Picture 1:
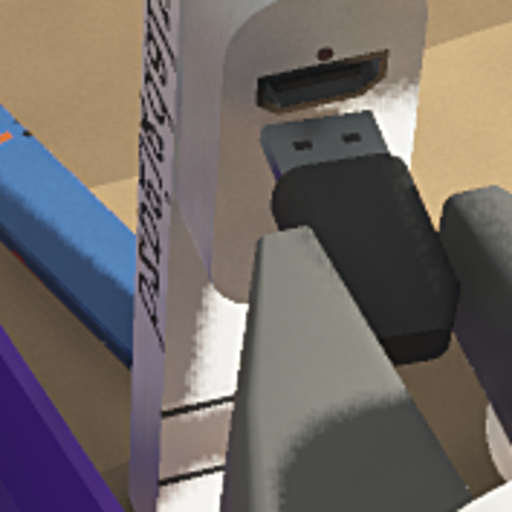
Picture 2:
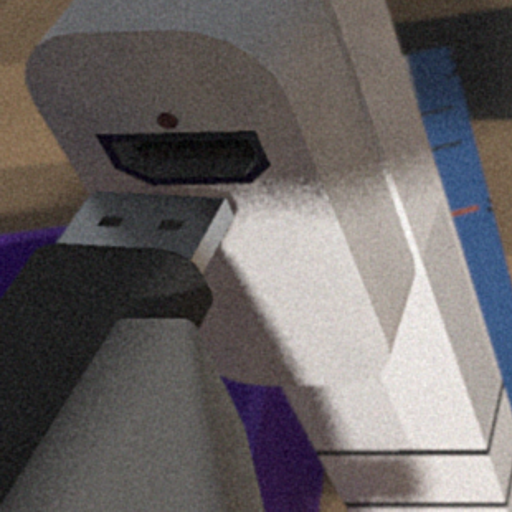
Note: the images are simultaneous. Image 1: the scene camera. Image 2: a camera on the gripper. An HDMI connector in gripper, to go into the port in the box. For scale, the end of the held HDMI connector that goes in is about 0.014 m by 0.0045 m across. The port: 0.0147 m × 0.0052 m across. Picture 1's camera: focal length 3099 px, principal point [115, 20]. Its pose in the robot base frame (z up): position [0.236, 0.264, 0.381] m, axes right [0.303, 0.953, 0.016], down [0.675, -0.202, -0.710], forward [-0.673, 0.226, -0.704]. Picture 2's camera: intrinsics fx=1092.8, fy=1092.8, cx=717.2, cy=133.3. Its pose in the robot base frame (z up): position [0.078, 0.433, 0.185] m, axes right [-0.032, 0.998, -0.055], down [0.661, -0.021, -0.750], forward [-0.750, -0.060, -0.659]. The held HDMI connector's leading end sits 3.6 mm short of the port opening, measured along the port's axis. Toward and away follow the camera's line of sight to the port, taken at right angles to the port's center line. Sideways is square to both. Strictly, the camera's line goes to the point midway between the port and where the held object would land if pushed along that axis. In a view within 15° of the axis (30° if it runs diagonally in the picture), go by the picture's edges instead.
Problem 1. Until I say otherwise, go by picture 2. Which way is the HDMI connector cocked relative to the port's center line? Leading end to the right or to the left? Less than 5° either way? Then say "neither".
neither

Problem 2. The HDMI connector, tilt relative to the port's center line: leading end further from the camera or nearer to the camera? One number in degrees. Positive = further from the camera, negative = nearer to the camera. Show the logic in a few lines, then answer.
Leading end at [167, 207]
30 mm back along its center line: [8, 468]
If it were straight, that would be at [19, 465]
The difference has a component of 7.6 px further from the camera
At about 5.88 px/mm, that's 7.6 / 5.88 = 1.3 mm
Its tail end leans asin(1.3 / 30) = 2° that way, so its leading end points nearer to the camera
Final answer: -2

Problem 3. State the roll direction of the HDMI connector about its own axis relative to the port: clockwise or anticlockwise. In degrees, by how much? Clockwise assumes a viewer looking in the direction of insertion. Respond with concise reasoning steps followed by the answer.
Across its leading end, its midline runs from [102, 204] to [233, 211]
Matched to the port, that would run from [103, 206] to [232, 208]
So it's rolled about 3° clockwise
Final answer: 3° clockwise

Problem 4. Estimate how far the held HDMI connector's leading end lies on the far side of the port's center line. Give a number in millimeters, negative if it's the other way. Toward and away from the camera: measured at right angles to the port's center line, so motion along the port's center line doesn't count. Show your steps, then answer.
Picture 2: leading end at [167, 207], port at [188, 158]
Picture 1: leading end at [314, 128], port at [321, 84]
Let g be the gap along the axis, d the offset away from picture 2's camera, and s the offset to the right in picture 2
s ≈ 0.6 mm
In picture 2 it looks 5.4 mm out along the axis: 0.76 g + 0.65 d = 5.4
In picture 1 it looks -3.2 mm across the axis (right is positive): -0.88 d + 0.48 s = -3.2
Solving: g = 3.7 mm, d = 4.0 mm
Final answer: +4.0
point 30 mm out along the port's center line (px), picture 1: [412, 264]
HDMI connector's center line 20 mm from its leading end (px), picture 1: [366, 252]
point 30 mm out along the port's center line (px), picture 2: [46, 403]
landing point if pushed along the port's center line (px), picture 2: [181, 183]
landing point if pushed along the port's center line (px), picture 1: [303, 107]
